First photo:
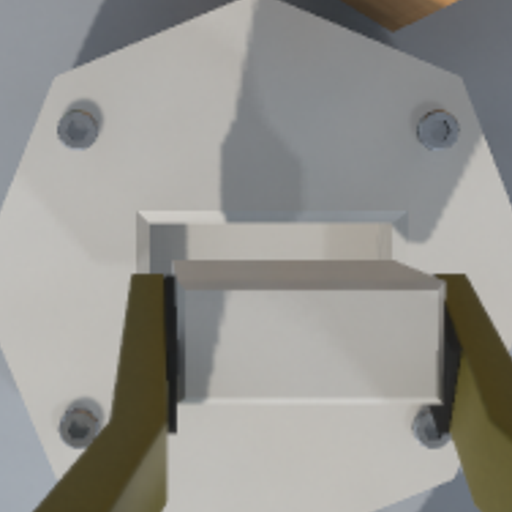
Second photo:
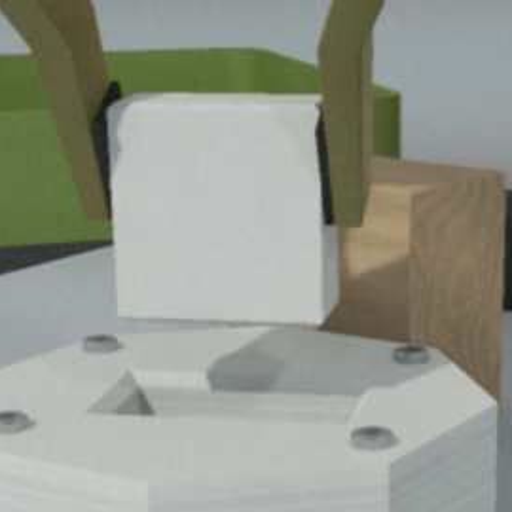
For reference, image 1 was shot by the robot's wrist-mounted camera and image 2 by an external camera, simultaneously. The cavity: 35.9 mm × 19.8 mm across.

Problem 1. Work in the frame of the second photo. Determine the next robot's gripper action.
It's lined up and straight, so guide it straight in.

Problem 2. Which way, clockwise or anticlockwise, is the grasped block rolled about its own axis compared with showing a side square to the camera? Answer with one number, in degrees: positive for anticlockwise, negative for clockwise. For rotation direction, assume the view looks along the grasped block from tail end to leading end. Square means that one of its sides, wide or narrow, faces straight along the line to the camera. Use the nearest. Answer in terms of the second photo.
-13.5
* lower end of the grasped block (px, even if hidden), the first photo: [280, 309]
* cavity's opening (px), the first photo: [271, 291]
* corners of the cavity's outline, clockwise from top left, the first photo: [150, 224], [394, 224], [392, 358], [150, 358]
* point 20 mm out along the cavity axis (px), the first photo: [287, 308]
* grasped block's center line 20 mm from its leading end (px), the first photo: [299, 329]
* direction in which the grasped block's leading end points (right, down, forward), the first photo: [0.00, -0.07, 1.00]
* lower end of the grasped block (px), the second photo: [230, 314]
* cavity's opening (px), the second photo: [235, 395]
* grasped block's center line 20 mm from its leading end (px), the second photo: [226, 179]
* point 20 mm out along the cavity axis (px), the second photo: [231, 265]
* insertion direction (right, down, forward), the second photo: [0.01, 0.95, 0.32]
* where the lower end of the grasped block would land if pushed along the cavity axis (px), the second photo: [233, 397]
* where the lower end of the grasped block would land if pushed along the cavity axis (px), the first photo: [271, 299]
